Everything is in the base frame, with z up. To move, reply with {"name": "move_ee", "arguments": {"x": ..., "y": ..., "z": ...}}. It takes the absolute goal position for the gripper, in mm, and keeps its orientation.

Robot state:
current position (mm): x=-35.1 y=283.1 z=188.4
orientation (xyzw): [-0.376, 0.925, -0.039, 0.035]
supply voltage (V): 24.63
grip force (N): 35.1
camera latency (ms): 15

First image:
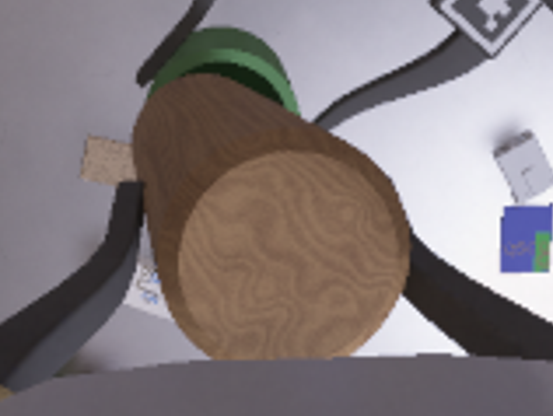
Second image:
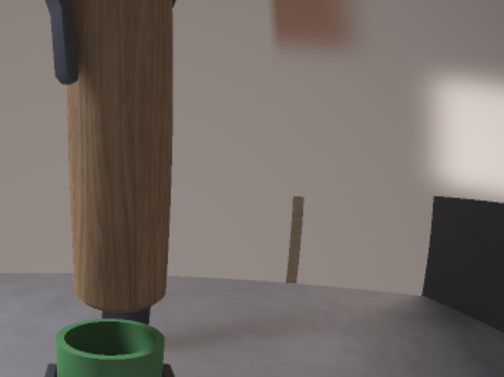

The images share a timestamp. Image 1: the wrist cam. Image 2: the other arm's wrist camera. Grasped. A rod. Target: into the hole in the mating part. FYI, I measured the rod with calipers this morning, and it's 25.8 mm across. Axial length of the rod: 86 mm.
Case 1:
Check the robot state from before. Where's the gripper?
x=-35.1 y=283.1 z=188.4
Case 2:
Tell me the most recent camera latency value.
15 ms
